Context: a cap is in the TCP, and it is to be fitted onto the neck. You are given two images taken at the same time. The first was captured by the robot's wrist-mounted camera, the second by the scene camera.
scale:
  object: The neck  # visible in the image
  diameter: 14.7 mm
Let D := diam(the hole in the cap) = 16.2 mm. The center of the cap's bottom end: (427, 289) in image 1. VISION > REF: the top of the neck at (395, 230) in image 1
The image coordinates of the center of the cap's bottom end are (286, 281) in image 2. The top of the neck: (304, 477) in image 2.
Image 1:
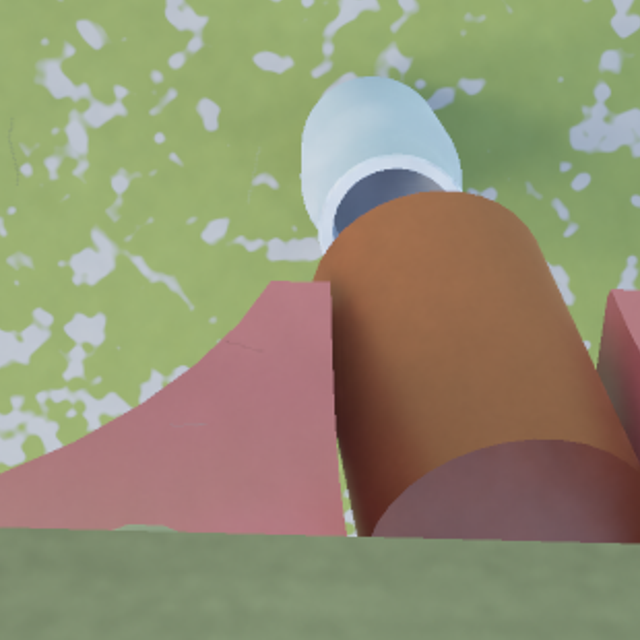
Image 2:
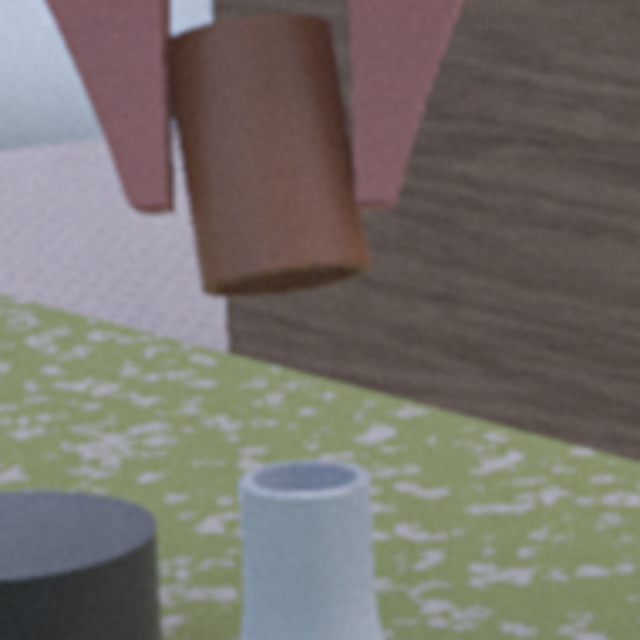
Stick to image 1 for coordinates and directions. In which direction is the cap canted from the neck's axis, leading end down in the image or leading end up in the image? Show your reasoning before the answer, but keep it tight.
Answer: Leading end at (427, 289)
20 mm back along its center line: (483, 461)
If it were straight, that would be at (453, 369)
The difference has a component of 99.2 px down in the image
At about 14.23 px/mm, that's 99.2 / 14.23 = 7.0 mm
Its tail end leans asin(7.0 / 20) = 20° that way, so its leading end points up in the image
Answer: Up

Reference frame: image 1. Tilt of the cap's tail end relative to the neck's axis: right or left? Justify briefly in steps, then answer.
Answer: Leading end at (427, 289)
20 mm back along its center line: (483, 461)
If it were straight, that would be at (453, 369)
The difference has a component of 36.3 px right
At about 15.15 px/mm, that's 36.3 / 15.15 = 2.4 mm
Its tail end leans asin(2.4 / 20) = 7° that way, so its leading end points left
Answer: Right

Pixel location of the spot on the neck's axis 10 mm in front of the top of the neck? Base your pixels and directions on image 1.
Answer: (402, 255)

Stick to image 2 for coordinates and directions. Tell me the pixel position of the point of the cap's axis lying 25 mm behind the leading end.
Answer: (252, 64)

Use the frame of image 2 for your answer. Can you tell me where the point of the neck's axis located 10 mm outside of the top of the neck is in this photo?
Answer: (301, 392)

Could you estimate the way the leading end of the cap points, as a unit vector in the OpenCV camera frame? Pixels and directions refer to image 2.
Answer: [0.17, 0.98, -0.08]

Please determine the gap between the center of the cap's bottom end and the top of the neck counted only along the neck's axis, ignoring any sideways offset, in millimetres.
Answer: 22.9 mm

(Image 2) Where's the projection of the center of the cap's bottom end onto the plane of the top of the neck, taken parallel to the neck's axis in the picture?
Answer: (295, 478)

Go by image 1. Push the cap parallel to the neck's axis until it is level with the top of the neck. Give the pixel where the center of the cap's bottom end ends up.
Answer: (406, 227)
